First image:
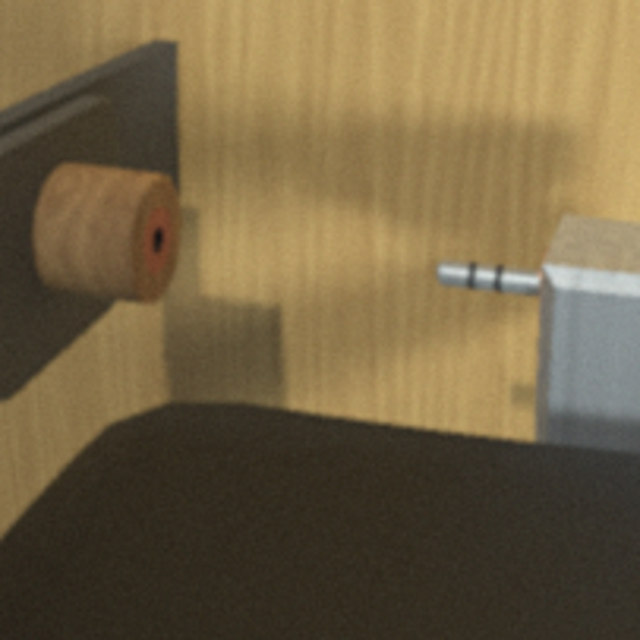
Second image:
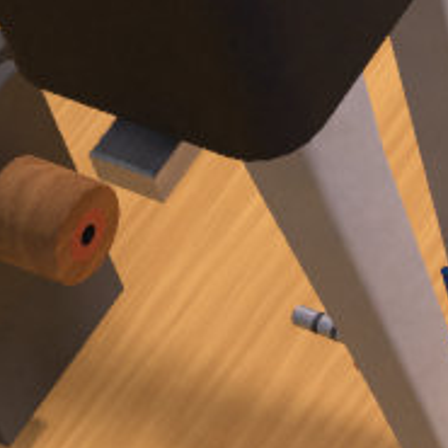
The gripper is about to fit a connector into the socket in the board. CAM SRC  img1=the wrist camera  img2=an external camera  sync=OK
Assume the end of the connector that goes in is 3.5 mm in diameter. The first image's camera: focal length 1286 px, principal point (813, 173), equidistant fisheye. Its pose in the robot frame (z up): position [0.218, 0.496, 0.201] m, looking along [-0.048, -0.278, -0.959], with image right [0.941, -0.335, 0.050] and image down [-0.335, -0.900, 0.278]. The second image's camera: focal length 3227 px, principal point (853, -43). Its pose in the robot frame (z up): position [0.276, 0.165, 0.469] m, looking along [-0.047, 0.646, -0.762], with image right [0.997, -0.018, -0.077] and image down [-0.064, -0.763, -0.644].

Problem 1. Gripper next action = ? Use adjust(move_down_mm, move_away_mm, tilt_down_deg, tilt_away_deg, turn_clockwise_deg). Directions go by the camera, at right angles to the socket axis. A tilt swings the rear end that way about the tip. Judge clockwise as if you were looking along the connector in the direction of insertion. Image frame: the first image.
adjust(0.5, -0.3, 0, 0, 0)
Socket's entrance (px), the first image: (157, 240)
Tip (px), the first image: (438, 271)
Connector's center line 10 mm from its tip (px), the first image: (513, 280)
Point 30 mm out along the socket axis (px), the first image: (364, 266)
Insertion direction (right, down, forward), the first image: [-0.99, -0.10, -0.08]
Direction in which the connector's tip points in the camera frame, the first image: [-0.99, -0.10, -0.08]
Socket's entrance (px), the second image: (87, 234)
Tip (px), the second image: (295, 313)
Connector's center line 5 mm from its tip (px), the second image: (321, 324)
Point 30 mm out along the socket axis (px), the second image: (241, 293)
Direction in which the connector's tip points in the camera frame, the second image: [-0.90, -0.29, 0.33]
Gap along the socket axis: 39.9 mm
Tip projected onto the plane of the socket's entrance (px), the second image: (89, 235)
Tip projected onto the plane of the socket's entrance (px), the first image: (159, 236)
